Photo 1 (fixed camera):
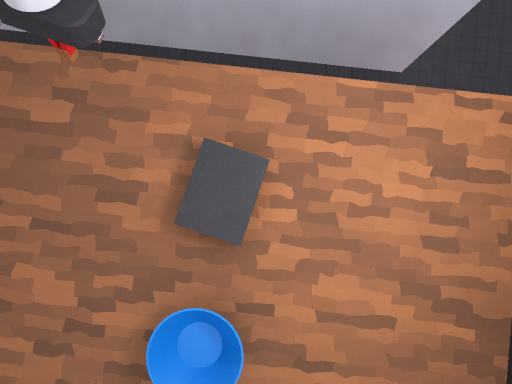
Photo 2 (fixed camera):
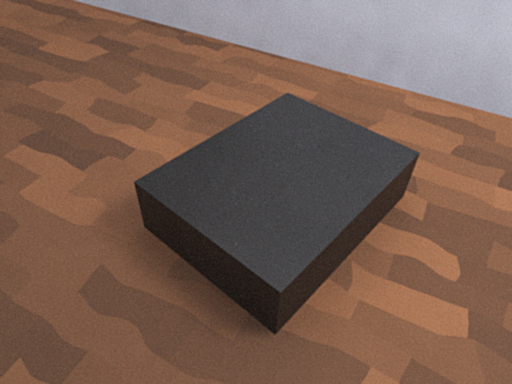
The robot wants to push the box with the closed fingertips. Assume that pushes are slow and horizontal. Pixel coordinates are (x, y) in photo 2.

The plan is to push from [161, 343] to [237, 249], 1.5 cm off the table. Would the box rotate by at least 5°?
No
